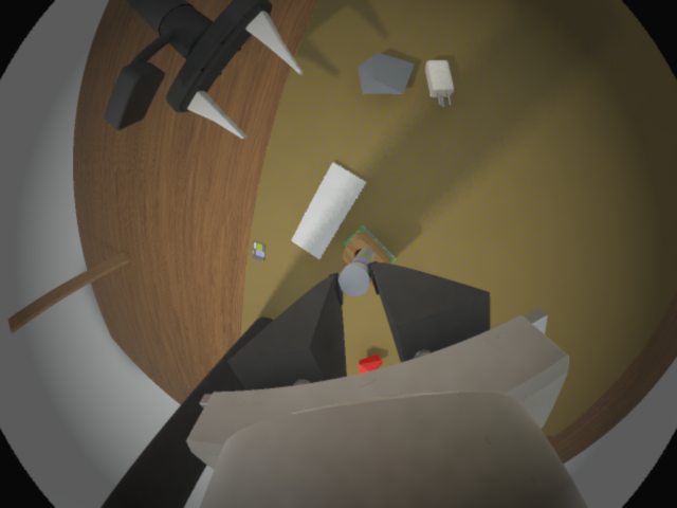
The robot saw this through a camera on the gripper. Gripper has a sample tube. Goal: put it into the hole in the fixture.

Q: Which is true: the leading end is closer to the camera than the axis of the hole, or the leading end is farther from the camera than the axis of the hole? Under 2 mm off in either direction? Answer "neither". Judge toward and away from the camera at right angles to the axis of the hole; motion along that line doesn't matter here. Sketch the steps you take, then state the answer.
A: Leading end at [366, 254], hole at [361, 256]
Gap along the axis ≈ 12.0 mm
Pushed straight in, it lands at [367, 251]
Its miss has a component of 5.9 px closer to the camera
Scale that way ≈ 0.82 px/mm
Offset = 5.9 / 0.82 = 7.2 mm
Answer: closer
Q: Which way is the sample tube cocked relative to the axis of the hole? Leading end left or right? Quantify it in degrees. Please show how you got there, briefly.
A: Leading end at [366, 254]
50 mm back along its center line: [363, 262]
If it were straight, that would be at [364, 268]
The difference has a component of 2.4 px left
At about 1.09 px/mm, that's 2.4 / 1.09 = 2.2 mm
Its rear end leans asin(2.2 / 50) = 3° that way, so its leading end points right
Answer: right, 3°
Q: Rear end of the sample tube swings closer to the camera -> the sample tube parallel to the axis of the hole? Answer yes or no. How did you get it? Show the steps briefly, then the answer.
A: If it were straight, the sample tube would be seen about 15° from end-on
It's seen about 9° from end-on
Its rear end leans 15 - 9 = 6° closer to the camera, so its leading end points farther from the camera
Answer: no
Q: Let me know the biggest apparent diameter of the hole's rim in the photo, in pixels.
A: 15 px
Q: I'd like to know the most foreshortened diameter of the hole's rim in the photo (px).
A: 15 px
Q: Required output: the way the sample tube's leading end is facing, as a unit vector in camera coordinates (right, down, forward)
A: [0.18, -0.14, 0.97]
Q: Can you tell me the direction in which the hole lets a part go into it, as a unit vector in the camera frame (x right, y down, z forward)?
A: [0.16, -0.26, 0.95]
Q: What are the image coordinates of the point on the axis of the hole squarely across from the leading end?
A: [360, 259]
